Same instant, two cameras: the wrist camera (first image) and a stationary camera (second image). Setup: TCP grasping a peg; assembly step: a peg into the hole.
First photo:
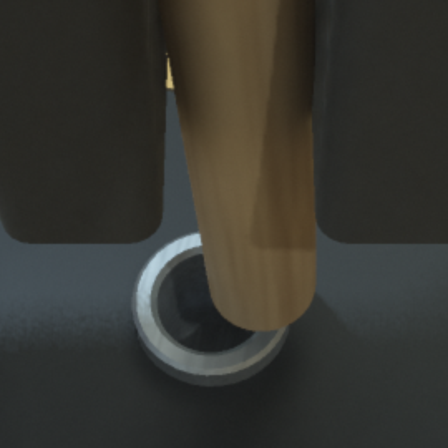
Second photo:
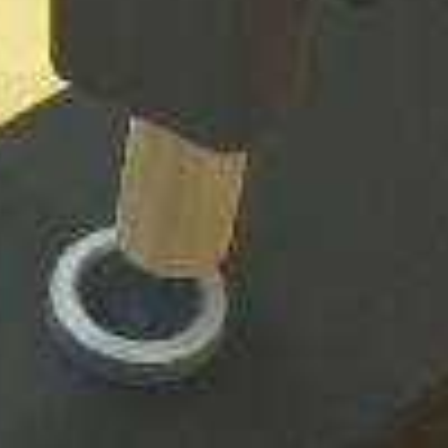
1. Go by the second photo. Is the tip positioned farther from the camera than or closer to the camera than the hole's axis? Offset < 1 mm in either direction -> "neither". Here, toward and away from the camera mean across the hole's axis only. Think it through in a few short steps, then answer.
The second photo: tip at (172, 232), hole at (140, 289)
The first photo: tip at (262, 282), hole at (211, 299)
Let g be the gap along the axis, d the offset away from the second photo's camera, and s the offset to the right in the second photo
s ≈ 1.5 mm
In the second photo it looks 4.6 mm out along the axis: 0.66 g + 0.75 d = 4.6
In the first photo it looks 4.2 mm across the axis (right is positive): 0.93 d + 0.36 s = 4.2
Solving: g = 2.5 mm, d = 3.9 mm
So: farther
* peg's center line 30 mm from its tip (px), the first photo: (242, 63)
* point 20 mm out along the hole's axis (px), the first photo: (200, 175)
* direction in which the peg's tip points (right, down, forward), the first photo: [0.06, 0.34, 0.94]
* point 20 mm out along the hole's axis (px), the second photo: (176, 102)
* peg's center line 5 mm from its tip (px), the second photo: (180, 188)
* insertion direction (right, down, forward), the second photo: [-0.17, 0.74, 0.65]
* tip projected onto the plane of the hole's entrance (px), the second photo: (168, 254)
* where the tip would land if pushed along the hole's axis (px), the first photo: (262, 295)
